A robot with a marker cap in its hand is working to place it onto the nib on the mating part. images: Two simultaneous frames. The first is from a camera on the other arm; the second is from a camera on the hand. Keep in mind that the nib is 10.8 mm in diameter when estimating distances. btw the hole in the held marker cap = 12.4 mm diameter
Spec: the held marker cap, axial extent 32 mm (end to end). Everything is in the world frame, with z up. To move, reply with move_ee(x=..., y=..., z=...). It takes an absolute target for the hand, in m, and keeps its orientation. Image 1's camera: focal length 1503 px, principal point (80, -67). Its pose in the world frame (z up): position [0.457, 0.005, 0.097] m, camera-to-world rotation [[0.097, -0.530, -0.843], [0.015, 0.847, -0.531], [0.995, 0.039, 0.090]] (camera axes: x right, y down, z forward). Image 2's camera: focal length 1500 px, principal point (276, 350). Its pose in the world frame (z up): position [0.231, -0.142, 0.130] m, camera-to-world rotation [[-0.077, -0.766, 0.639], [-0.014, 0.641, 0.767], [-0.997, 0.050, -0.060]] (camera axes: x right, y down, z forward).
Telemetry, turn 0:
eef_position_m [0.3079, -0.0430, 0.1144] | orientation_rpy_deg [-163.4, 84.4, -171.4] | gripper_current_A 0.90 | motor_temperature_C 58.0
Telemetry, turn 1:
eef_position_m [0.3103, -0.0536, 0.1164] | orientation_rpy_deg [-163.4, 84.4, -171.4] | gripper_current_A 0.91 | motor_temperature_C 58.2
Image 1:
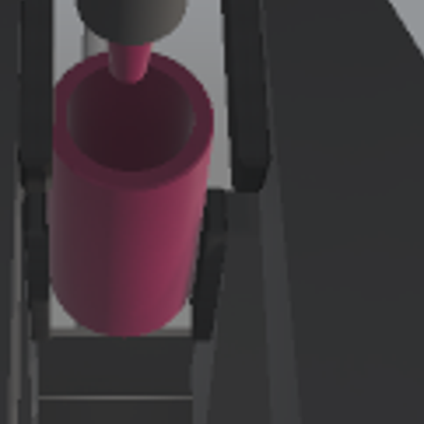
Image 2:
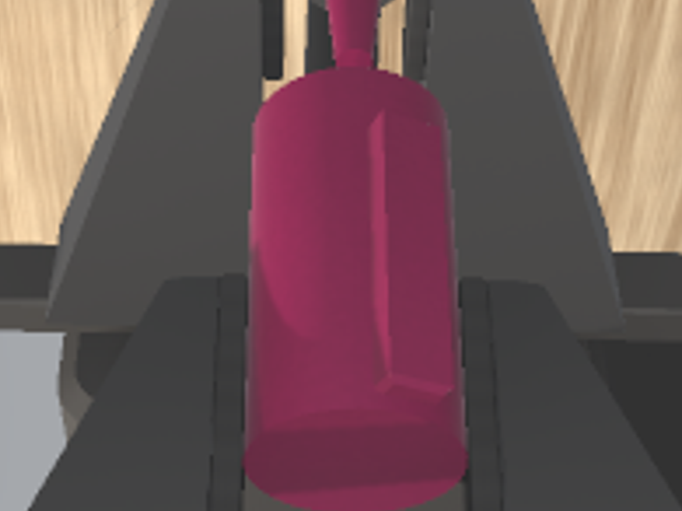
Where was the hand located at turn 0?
[0.3079, -0.0430, 0.1144]

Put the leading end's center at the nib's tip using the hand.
move_ee(x=0.3177, y=-0.0549, z=0.1154)
